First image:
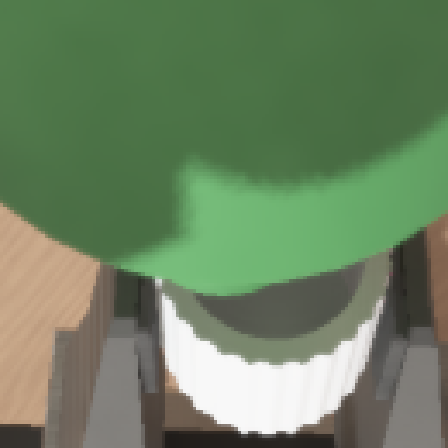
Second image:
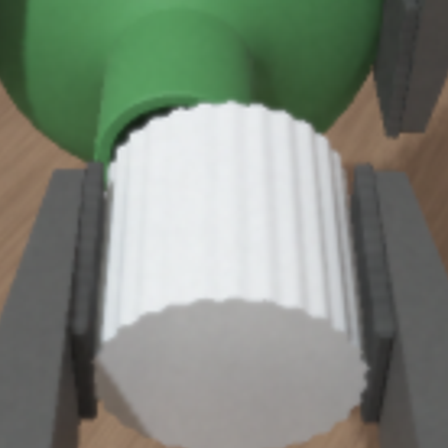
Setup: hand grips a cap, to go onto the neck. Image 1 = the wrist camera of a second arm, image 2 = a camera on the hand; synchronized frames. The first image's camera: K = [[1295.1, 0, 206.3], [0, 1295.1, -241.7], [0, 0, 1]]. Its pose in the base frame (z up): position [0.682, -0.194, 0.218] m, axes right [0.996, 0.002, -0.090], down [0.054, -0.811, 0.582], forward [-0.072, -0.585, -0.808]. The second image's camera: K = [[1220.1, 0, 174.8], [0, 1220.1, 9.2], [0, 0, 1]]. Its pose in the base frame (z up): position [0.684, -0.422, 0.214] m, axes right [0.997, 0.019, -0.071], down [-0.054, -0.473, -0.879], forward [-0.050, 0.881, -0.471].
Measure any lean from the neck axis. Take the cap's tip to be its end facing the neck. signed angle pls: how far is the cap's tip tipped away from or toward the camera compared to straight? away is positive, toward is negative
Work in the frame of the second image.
-11°
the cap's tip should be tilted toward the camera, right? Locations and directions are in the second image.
no
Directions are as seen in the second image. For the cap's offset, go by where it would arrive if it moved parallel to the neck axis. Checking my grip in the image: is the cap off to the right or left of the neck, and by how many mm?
Right, 5.3 mm
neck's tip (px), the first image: (222, 216)
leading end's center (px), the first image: (272, 241)
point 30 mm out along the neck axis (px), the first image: (220, 366)
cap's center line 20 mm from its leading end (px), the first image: (265, 308)
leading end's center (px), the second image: (226, 187)
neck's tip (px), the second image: (177, 162)
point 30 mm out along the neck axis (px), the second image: (171, 364)
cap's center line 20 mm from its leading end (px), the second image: (228, 348)
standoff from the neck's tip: 4.4 mm
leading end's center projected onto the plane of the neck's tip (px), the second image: (225, 163)
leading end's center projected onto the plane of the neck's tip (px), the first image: (273, 216)
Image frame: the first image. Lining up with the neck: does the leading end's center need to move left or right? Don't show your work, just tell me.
left
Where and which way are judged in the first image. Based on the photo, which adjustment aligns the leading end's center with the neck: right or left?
left
